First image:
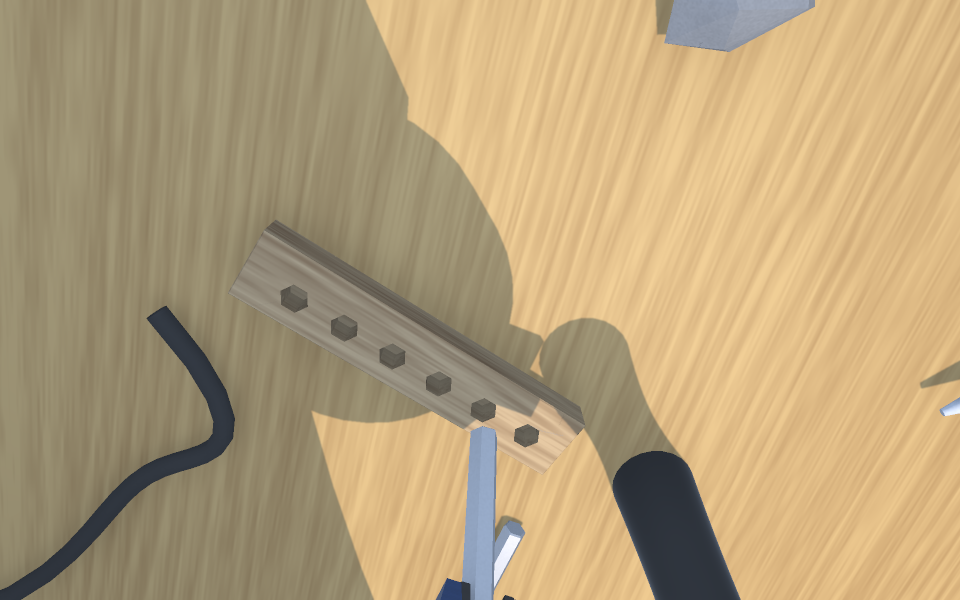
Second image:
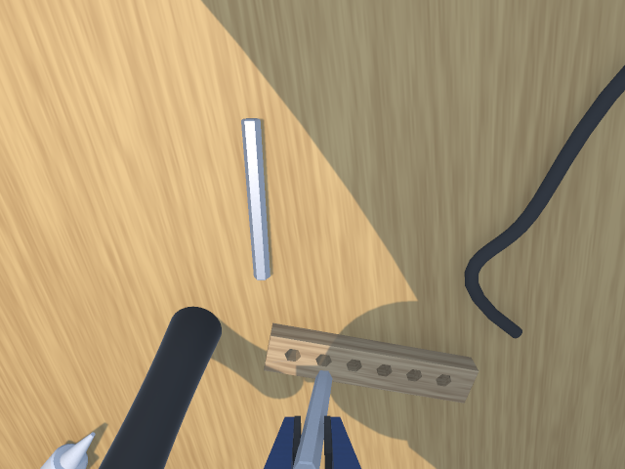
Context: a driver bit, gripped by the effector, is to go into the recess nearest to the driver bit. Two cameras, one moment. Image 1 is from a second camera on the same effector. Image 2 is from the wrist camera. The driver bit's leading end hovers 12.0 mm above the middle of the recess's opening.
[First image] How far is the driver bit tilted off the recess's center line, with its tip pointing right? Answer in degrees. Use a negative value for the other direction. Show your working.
Tip at (483, 433)
30 mm back along its center line: (479, 536)
If it were straight, that would be at (484, 506)
The difference has a component of 5.1 px left
At about 4.18 px/mm, that's 5.1 / 4.18 = 1.2 mm
Its tail end leans asin(1.2 / 30) = 2° that way, so its tip points right
Answer: 2
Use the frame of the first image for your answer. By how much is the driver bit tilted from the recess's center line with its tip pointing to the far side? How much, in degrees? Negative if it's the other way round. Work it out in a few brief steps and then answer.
If it were straight, the driver bit would be seen about 34° from end-on
It's seen about 55° from end-on
Its tail end leans 55 - 34 = 21° to the far side, so its tip points to the near side
Answer: -21
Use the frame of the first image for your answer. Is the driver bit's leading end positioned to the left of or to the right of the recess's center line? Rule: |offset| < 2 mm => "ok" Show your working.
Tip at (483, 433), recess at (483, 410)
Gap along the axis ≈ 12.0 mm
Pushed straight in, it lands at (483, 410)
Its miss has a component of 0.4 px right
Scale that way ≈ 3.38 px/mm
Offset = 0.4 / 3.38 = 0.1 mm
Answer: ok
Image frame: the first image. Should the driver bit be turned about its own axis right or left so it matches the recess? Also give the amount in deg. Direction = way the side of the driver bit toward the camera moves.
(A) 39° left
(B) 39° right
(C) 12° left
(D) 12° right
D
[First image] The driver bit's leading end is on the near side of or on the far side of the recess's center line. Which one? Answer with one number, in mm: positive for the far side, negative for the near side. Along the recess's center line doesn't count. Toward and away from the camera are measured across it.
-0.1
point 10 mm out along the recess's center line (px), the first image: (483, 429)
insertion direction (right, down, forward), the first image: [0.00, -0.38, 0.93]
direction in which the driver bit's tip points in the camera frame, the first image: [0.04, -0.68, 0.73]
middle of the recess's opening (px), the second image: (323, 360)
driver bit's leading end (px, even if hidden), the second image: (324, 377)
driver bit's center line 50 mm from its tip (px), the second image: (313, 432)
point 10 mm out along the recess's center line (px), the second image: (324, 374)
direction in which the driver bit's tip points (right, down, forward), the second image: [0.10, -0.03, 0.99]
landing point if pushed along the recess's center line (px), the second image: (323, 360)
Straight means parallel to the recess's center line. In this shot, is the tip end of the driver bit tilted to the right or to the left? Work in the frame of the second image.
It's tilted to the right.
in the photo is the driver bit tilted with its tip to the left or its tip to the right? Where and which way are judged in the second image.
right
